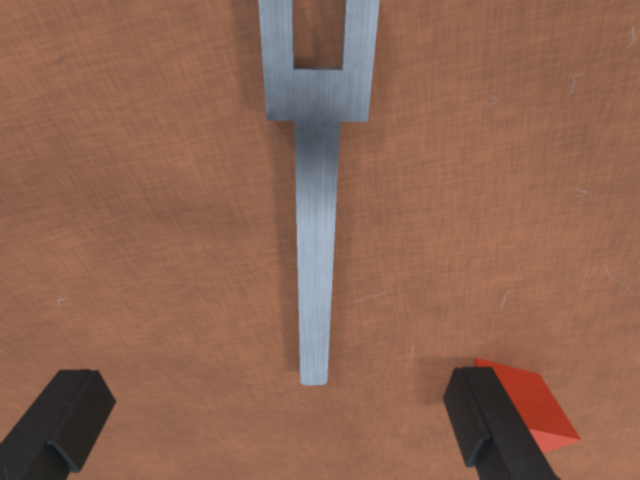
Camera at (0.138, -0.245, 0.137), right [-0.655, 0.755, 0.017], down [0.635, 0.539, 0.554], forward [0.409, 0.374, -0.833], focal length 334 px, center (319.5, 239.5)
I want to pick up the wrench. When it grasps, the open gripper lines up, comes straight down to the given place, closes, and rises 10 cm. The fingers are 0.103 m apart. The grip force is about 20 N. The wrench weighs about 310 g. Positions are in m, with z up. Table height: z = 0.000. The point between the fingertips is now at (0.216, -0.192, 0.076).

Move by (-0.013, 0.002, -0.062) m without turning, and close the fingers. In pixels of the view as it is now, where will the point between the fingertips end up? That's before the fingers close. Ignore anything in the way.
(313, 245)

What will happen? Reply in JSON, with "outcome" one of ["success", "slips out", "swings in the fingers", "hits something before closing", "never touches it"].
{"outcome": "never touches it"}

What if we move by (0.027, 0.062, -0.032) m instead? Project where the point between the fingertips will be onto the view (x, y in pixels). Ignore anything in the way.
(354, 398)

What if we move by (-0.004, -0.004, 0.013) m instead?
(274, 418)
